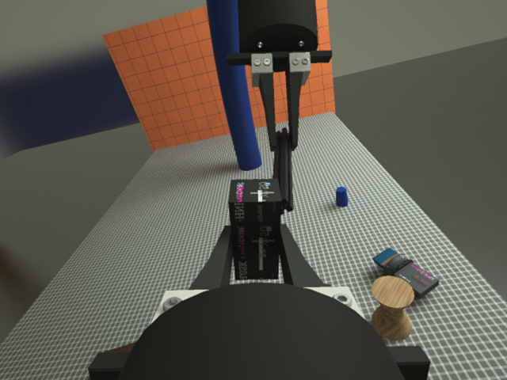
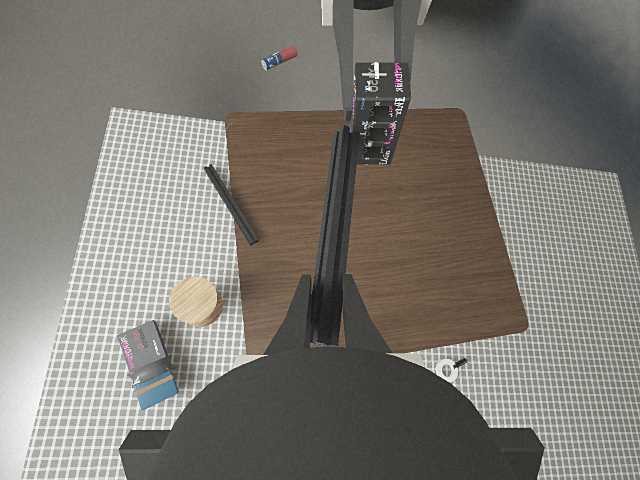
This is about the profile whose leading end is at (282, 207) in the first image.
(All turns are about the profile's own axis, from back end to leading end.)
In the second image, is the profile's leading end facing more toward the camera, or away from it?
Away
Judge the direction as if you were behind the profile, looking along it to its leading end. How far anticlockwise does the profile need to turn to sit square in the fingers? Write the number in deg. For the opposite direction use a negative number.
31
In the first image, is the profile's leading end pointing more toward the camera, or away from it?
Toward
